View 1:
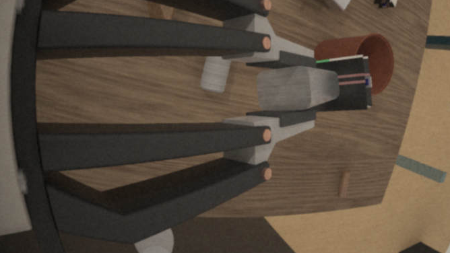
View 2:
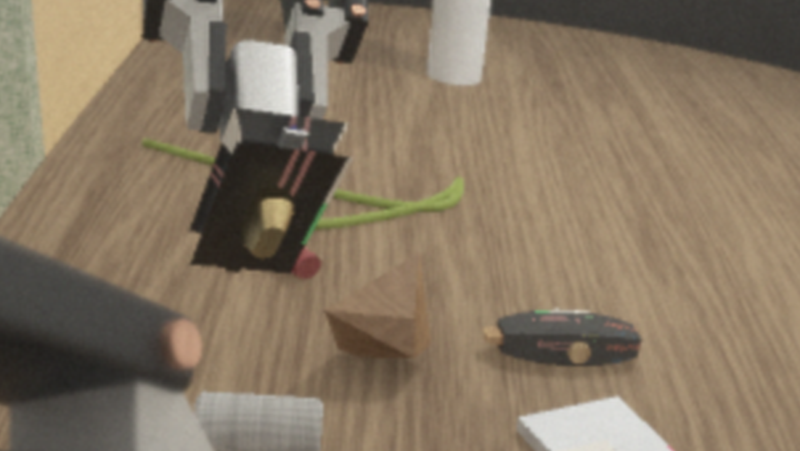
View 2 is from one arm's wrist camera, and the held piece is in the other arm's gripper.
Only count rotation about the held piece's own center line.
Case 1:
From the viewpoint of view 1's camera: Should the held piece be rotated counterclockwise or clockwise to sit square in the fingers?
clockwise
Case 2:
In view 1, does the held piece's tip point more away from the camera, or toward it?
away
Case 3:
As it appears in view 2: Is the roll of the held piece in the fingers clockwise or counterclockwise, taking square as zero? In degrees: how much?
4 deg clockwise
